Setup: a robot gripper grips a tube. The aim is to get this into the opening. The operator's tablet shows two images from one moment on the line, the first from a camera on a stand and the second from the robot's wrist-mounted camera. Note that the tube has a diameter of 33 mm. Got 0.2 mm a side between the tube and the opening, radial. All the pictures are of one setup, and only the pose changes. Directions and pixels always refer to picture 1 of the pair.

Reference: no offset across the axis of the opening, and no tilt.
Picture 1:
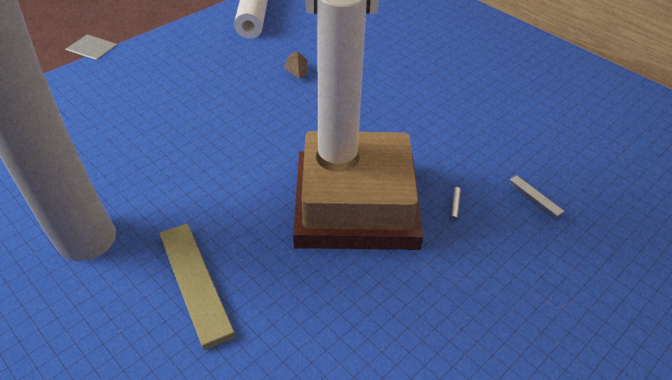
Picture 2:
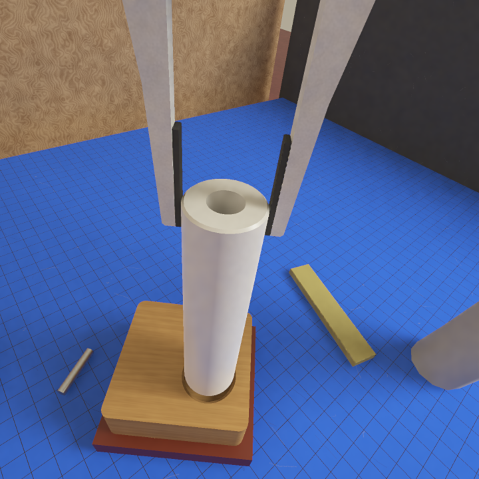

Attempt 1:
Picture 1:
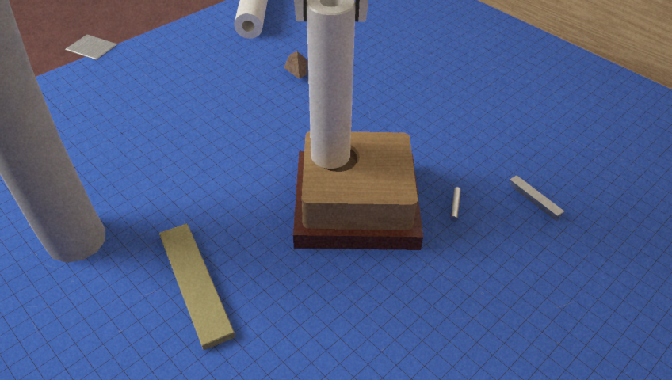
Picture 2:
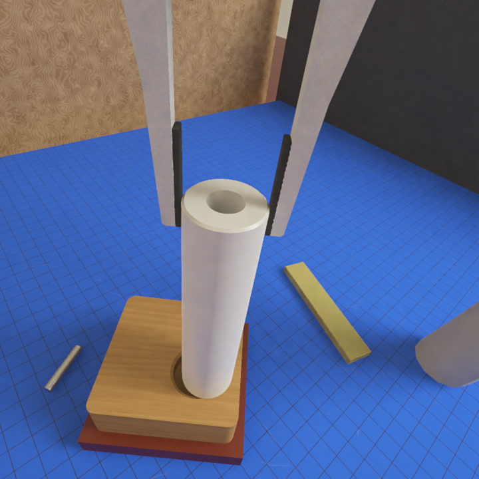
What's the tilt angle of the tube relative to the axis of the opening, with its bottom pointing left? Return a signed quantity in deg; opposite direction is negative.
-1

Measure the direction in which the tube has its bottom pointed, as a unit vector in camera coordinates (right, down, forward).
[-0.01, 0.70, 0.72]

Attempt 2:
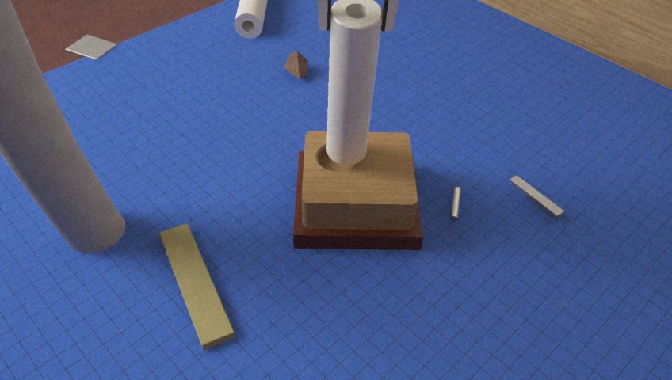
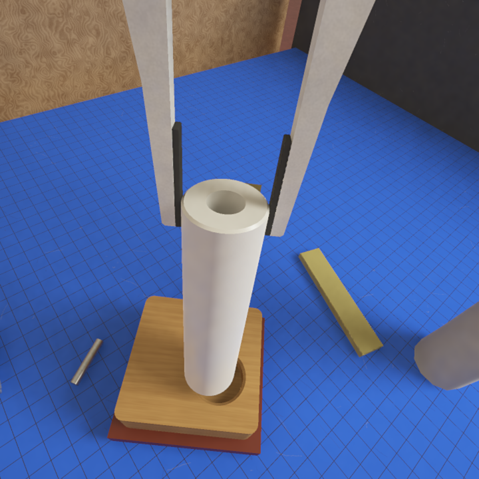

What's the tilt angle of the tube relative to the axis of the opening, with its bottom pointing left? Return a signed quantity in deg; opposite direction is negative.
+1

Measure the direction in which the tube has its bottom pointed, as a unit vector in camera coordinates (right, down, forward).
[-0.04, 0.57, 0.82]
